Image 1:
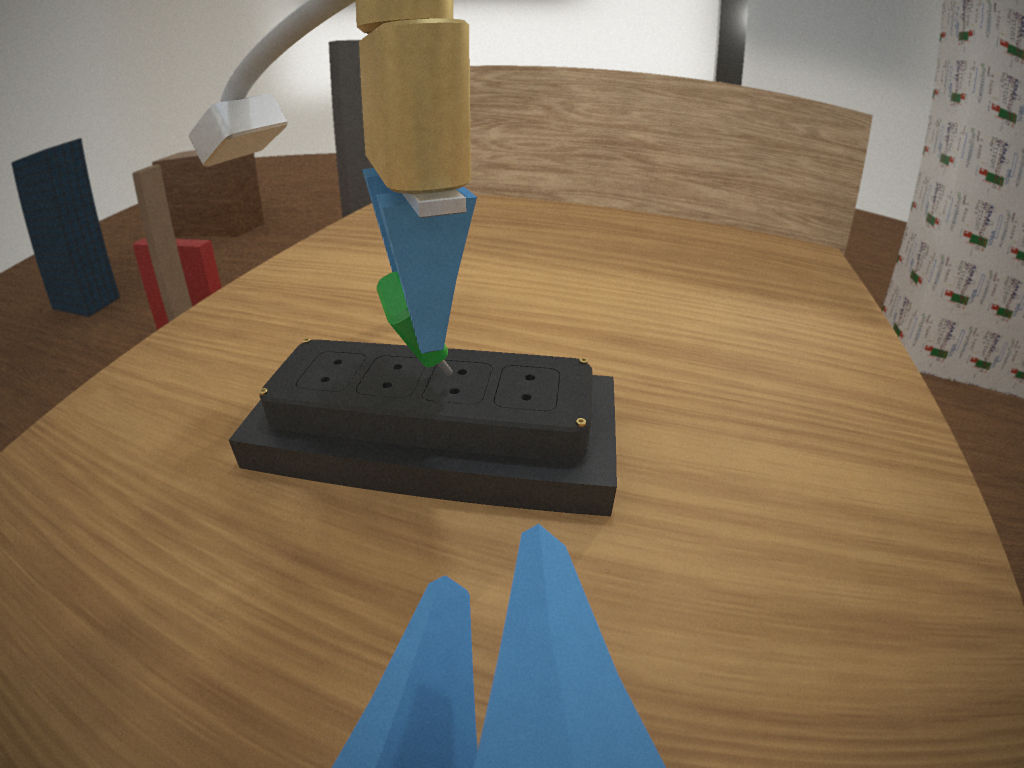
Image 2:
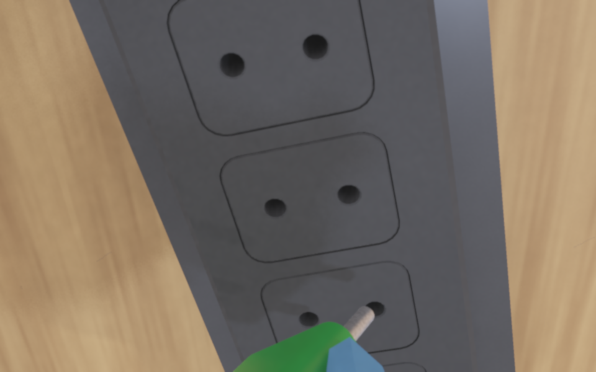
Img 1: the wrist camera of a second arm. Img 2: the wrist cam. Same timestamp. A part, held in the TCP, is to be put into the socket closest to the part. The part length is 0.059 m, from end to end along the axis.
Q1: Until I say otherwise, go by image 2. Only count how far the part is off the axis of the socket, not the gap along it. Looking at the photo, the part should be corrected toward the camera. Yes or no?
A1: No
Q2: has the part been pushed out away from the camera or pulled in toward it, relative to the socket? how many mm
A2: pulled in toward the camera, 7.7 mm
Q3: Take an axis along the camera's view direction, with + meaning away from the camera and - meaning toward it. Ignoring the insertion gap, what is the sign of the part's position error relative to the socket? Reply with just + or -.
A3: -
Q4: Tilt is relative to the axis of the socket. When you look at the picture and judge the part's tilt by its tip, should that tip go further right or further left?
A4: The tip should go further left.
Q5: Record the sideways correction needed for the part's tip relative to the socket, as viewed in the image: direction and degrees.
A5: Left, 27°
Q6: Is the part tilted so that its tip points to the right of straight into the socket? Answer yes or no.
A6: yes
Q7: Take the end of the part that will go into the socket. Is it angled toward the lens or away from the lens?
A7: Away from the lens
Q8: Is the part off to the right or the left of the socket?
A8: It's off to the left.
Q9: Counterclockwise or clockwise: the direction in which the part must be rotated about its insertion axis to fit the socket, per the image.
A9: clockwise
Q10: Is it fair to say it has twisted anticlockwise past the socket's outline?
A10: Yes
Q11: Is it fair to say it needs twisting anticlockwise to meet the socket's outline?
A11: No
